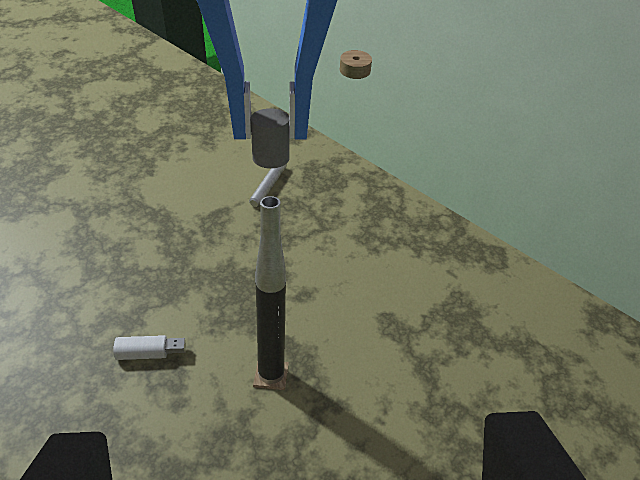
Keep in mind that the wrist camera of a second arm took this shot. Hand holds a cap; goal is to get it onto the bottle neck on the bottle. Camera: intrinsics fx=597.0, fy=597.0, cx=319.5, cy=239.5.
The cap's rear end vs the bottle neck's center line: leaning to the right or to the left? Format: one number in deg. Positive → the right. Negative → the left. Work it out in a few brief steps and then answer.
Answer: Leading end at (271, 158)
20 mm back along its center line: (270, 119)
If it were straight, that would be at (270, 119)
The difference has a component of 0.7 px to the left
At about 2.29 px/mm, that's 0.7 / 2.29 = 0.3 mm
Its rear end leans asin(0.3 / 20) = 1° that way, so its leading end points to the right
=> -1

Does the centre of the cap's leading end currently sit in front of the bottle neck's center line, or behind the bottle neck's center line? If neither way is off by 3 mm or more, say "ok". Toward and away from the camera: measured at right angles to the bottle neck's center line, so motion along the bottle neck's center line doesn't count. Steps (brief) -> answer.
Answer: Leading end at (271, 158), bottle neck at (270, 202)
Gap along the axis ≈ 27.9 mm
Pushed straight on, it lands at (271, 206)
Its miss has a component of 4.9 px toward the viewer
Scale that way ≈ 1.22 px/mm
Offset = 4.9 / 1.22 = 4.0 mm
=> In front

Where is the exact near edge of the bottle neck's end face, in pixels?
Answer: (270, 208)

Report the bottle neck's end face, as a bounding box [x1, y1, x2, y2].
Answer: [260, 196, 280, 208]

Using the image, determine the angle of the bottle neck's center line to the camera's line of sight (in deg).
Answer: 53

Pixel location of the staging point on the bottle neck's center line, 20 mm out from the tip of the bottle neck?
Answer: (270, 168)

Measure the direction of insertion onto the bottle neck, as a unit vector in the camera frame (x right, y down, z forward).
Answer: [-0.05, 0.76, 0.65]
